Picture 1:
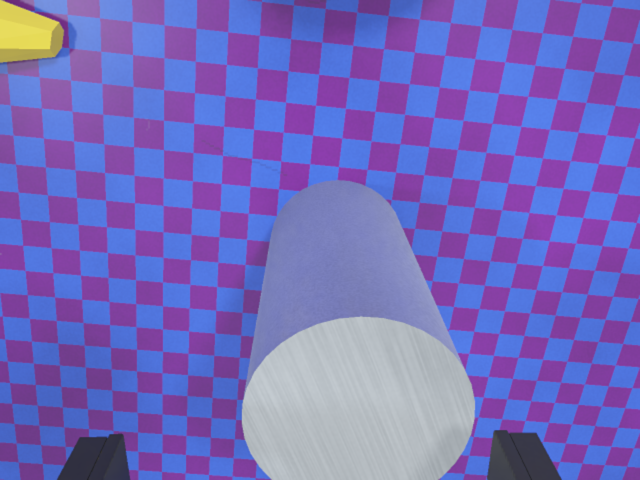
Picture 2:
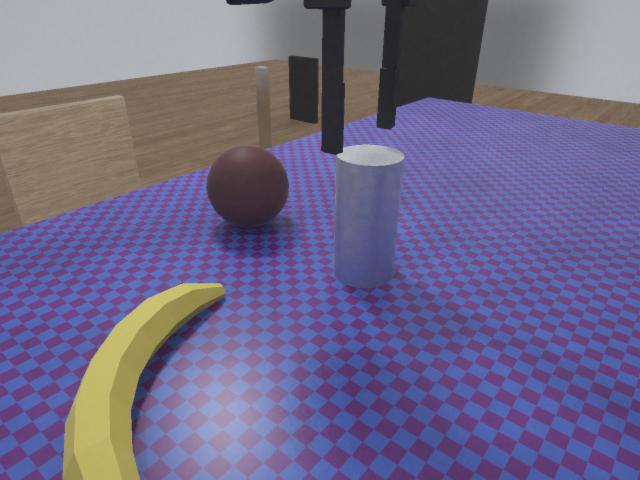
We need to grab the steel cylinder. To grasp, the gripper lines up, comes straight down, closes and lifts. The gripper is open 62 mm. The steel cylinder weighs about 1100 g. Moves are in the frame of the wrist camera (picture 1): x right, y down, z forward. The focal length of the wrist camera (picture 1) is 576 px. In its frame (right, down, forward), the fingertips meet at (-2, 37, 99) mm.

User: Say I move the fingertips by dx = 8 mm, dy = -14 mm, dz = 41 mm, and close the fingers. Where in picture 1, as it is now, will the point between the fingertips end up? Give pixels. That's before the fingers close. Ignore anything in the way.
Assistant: (345, 335)

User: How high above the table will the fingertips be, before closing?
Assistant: 60 mm

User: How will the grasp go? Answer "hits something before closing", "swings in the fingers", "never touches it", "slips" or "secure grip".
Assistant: secure grip
